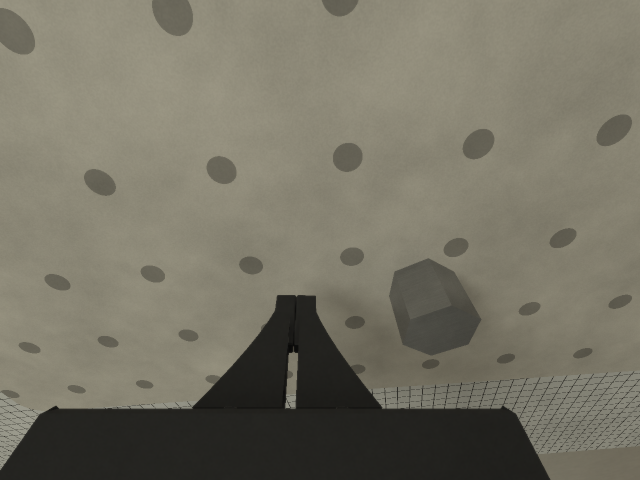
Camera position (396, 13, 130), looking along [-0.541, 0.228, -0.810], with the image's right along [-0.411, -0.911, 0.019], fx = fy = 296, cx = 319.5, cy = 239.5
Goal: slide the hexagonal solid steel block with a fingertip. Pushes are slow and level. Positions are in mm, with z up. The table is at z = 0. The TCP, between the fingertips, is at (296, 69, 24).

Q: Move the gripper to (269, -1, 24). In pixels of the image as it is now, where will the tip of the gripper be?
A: (441, 291)

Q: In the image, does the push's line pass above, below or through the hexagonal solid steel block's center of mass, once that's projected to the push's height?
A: Above it

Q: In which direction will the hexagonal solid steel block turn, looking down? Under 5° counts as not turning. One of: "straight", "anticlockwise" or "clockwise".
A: clockwise

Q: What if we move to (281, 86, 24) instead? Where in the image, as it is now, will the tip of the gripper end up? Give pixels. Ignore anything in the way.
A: (281, 325)

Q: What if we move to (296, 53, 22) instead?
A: (324, 287)
